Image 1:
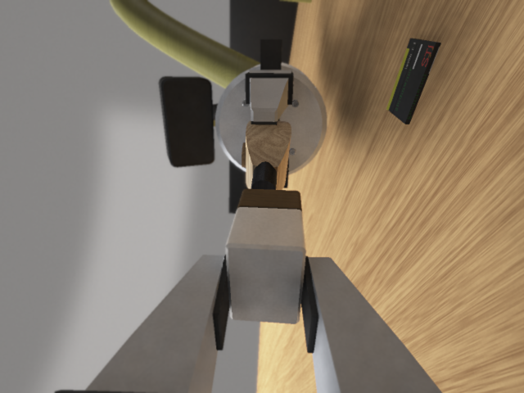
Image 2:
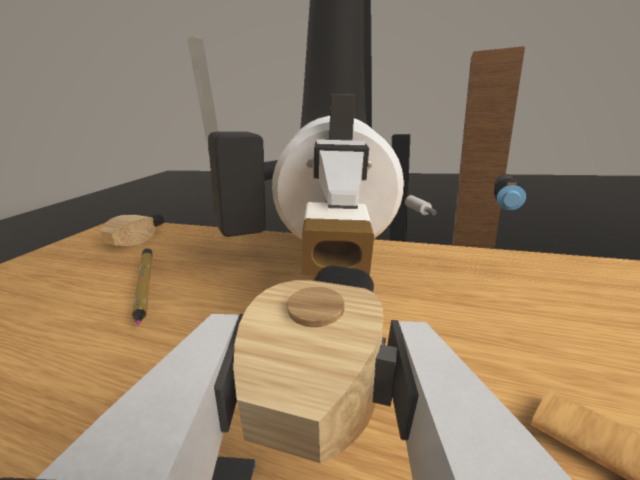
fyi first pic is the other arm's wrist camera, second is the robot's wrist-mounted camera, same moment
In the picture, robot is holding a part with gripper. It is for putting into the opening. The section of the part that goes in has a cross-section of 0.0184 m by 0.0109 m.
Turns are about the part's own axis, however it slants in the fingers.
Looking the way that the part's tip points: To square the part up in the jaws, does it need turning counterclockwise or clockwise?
Clockwise
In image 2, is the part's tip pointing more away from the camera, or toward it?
Away
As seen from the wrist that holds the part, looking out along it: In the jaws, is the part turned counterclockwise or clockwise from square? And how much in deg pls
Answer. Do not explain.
Counterclockwise, 3°
